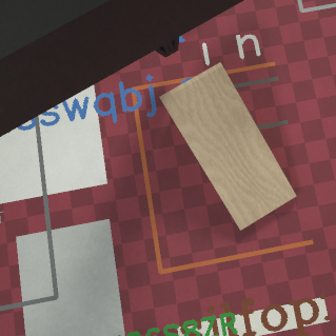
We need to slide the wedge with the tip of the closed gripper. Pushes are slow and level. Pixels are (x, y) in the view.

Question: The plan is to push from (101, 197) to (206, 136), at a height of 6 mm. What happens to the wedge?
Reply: It slides, and turns clockwise by about 10° (seen from above).
